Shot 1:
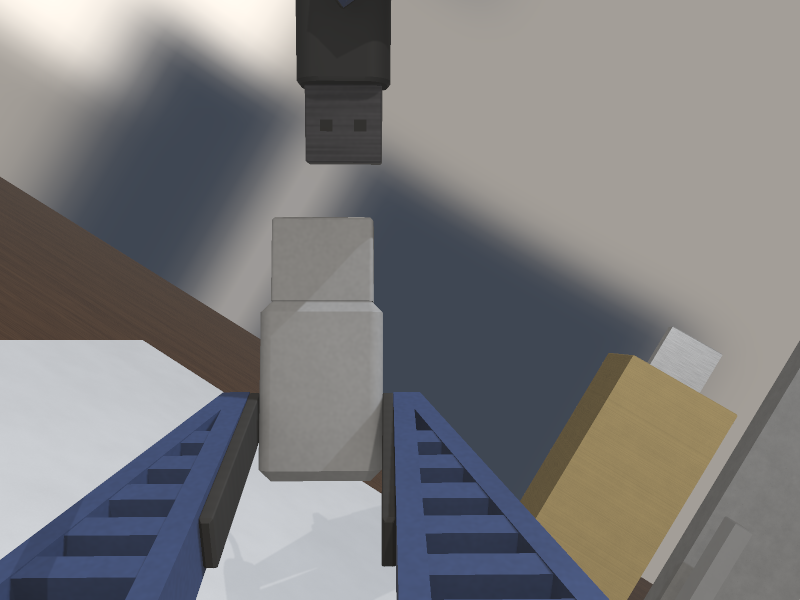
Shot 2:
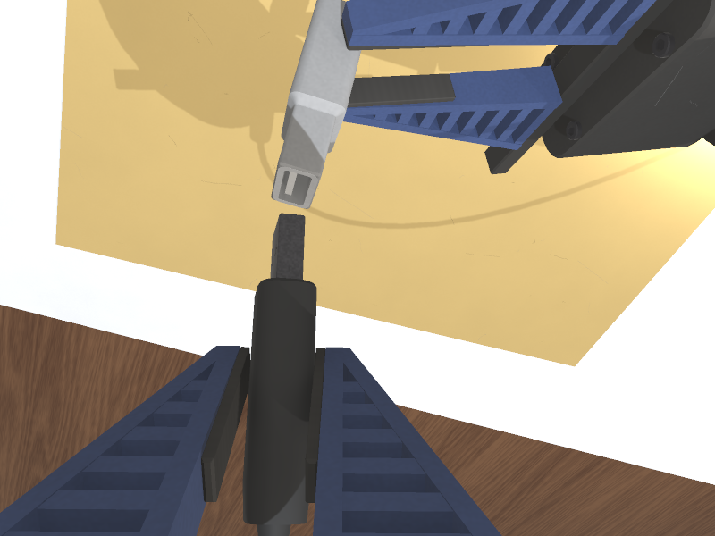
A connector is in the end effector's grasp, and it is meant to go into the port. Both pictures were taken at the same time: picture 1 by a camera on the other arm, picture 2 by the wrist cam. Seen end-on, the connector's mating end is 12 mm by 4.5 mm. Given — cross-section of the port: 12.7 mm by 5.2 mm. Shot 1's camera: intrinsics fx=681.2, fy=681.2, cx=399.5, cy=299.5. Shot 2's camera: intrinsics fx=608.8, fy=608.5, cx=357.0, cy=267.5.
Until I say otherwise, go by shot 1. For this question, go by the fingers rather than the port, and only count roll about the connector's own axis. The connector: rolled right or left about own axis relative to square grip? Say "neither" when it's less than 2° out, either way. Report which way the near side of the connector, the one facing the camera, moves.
Left
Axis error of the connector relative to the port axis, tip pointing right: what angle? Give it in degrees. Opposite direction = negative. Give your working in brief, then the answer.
Tip at [344, 163]
20 mm back along its center line: [343, 34]
If it were straight, that would be at [345, 42]
The difference has a component of 1.6 px left
At about 6.28 px/mm, that's 1.6 / 6.28 = 0.3 mm
Its rear end leans asin(0.3 / 20) = 1° that way, so its tip points right
Answer: +1
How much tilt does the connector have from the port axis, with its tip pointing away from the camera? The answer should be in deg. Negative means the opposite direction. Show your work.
Tip at [344, 163]
20 mm back along its center line: [343, 34]
If it were straight, that would be at [345, 42]
The difference has a component of 11.2 px closer to the camera
At about 2.85 px/mm, that's 11.2 / 2.85 = 3.9 mm
Its rear end leans asin(3.9 / 20) = 11° that way, so its tip points farther from the camera
Answer: +11
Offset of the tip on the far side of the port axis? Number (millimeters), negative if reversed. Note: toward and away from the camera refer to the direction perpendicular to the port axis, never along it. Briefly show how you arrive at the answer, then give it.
Shot 1: tip at [344, 163], port at [324, 221]
Shot 2: tip at [288, 226], port at [294, 188]
Let g be the gap along the axis, d the offset away from shot 1's camera, and s the offset to the right in shot 1
s ≈ 3.1 mm
In shot 1 it looks 9.3 mm out along the axis: 0.98 g - 0.19 d = 9.3
In shot 2 it looks 0.7 mm across the axis (right is positive): -1.0 d - 0.07 s = 0.7
Solving: g = 9.3 mm, d = -0.9 mm
Answer: -0.9
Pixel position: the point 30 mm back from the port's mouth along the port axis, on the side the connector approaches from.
[326, 40]
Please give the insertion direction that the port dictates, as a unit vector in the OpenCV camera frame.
[0.00, 1.00, -0.08]
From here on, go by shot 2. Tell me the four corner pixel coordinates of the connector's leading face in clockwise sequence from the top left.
[279, 212], [305, 214], [295, 239], [272, 237]
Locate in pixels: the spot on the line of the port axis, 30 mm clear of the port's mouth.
[253, 337]
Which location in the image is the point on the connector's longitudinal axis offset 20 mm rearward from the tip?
[283, 334]
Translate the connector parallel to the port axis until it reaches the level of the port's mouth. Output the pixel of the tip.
[300, 182]
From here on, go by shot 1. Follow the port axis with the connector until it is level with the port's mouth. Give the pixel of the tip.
[344, 220]
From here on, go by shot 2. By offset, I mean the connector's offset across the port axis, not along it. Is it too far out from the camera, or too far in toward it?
Too far in toward the camera, 3.2 mm.
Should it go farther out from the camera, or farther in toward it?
Farther out from the camera, 3.2 mm.
